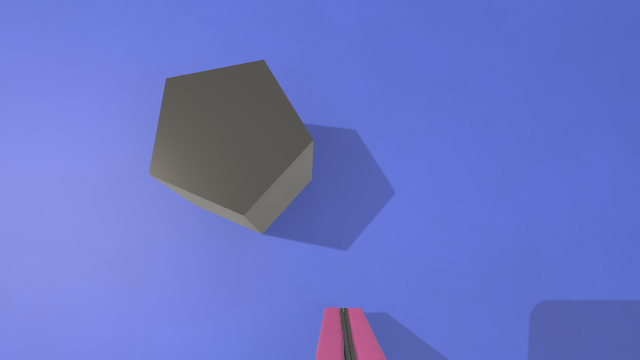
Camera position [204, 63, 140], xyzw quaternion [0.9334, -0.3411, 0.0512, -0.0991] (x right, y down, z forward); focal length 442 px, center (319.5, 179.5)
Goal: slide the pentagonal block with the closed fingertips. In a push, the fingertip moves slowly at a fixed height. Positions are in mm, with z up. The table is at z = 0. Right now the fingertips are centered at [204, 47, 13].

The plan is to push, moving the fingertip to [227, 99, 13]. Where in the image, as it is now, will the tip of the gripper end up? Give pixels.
[288, 135]

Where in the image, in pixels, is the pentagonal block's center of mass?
[240, 156]

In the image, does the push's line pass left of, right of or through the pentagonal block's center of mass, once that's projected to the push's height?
Right of it

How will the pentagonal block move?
It slides, and turns counterclockwise by about 35° (seen from above).

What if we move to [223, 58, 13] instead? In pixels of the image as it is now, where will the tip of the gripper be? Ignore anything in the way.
[368, 250]

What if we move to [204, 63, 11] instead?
[305, 281]

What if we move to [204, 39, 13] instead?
[362, 351]
